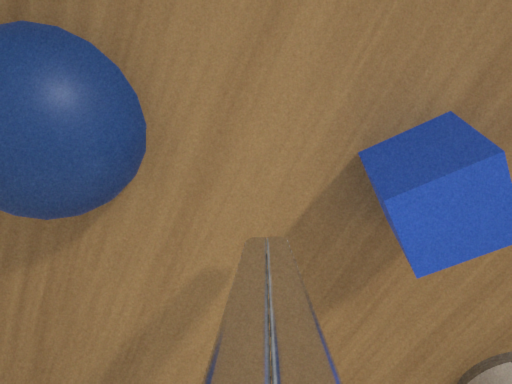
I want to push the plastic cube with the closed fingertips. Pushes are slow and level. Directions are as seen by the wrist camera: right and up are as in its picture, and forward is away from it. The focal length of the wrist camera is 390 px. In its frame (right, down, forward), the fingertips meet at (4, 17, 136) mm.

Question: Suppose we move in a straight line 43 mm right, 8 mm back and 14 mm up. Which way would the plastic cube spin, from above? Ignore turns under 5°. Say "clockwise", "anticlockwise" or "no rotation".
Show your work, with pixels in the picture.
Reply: The push goes from (266, 240) to (400, 202).
In the picture, it goes mostly right.
The center of mass is at (434, 192).
The push's line passes through the center of mass.
Pushing right, through the center of mass, slides it with almost no turn.
Answer: no rotation
